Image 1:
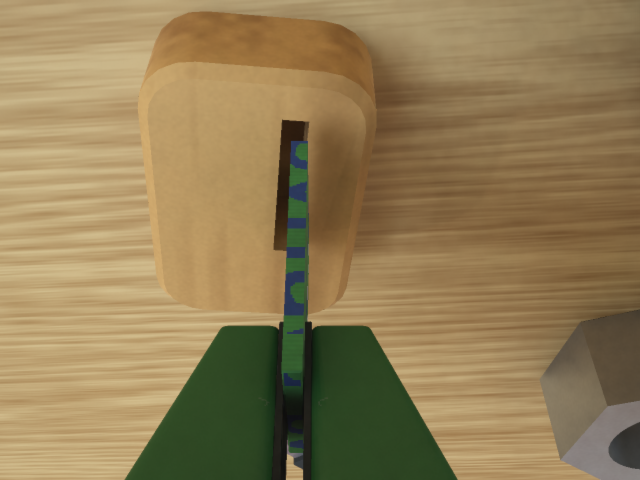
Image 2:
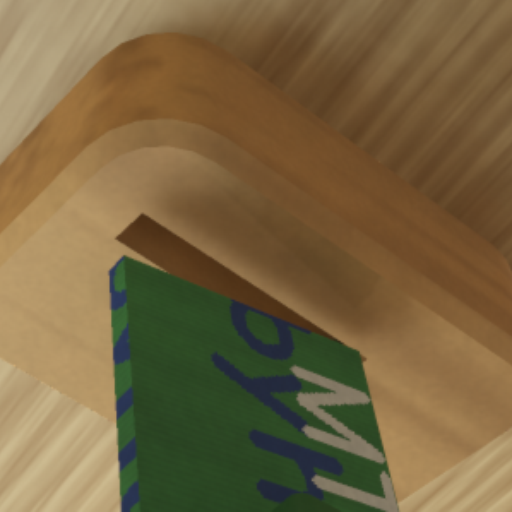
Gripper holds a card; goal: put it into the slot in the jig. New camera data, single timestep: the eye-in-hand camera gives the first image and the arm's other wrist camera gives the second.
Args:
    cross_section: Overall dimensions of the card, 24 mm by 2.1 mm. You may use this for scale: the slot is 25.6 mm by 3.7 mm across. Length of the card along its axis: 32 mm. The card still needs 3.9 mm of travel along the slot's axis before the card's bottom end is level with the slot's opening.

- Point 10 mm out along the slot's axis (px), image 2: x=247, y=390
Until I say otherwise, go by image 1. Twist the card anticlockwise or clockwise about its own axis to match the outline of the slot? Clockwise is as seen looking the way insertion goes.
Clockwise
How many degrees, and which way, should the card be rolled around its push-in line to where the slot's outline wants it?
5° clockwise.
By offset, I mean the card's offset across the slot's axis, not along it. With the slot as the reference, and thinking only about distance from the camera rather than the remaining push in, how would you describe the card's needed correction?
Further from the camera
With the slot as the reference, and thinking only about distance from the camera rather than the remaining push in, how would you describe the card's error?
Closer to the camera than the target
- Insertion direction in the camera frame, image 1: [0.00, -0.71, 0.70]
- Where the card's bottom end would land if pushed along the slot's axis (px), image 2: x=238, y=278
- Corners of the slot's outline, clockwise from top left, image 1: x=281, y=119, x=309, y=121, x=296, y=251, x=273, y=250
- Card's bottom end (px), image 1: x=301, y=199
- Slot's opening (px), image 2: x=245, y=300
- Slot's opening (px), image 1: x=289, y=191
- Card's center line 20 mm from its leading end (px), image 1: x=297, y=324
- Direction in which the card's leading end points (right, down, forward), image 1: [0.01, -0.81, 0.59]
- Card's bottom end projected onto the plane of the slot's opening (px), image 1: x=301, y=181
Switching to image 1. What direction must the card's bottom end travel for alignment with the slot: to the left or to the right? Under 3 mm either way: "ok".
ok
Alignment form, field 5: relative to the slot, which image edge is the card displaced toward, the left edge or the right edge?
Right edge
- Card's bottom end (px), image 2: x=239, y=311
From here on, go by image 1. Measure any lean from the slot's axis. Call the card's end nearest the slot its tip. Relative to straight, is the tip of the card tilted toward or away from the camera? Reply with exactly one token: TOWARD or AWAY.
TOWARD
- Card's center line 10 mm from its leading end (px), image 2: x=255, y=413
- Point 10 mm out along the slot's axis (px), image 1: x=287, y=240
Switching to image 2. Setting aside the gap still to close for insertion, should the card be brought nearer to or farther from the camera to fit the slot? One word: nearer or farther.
farther
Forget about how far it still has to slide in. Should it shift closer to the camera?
No
